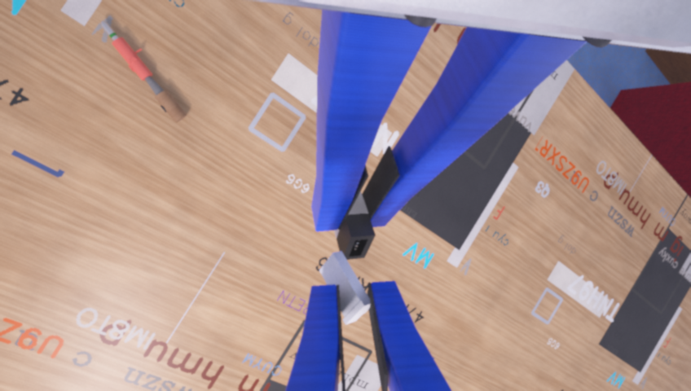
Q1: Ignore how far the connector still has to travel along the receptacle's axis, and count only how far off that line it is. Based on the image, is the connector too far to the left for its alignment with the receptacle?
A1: Yes
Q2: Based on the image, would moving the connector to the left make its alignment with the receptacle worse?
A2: Yes
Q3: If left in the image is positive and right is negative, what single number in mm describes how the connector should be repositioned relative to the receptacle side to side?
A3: -11 mm
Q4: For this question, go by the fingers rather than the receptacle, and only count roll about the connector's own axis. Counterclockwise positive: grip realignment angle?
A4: +33°
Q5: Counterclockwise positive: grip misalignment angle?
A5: -33°
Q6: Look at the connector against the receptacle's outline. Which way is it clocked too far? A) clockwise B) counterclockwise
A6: A
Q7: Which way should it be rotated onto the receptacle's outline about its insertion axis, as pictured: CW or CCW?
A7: CCW
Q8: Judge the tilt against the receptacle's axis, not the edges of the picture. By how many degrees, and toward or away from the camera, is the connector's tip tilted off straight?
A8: 6 degrees, toward the camera.
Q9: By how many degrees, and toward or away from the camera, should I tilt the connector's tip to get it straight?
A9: 6 degrees, away from the camera.
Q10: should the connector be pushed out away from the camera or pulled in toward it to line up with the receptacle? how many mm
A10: pulled in toward the camera, 1 mm
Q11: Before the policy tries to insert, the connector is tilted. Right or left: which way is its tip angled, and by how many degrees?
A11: Left, 15 degrees
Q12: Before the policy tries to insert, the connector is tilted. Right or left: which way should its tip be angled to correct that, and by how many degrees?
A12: Right, 15 degrees
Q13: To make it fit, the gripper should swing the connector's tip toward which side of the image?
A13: Right
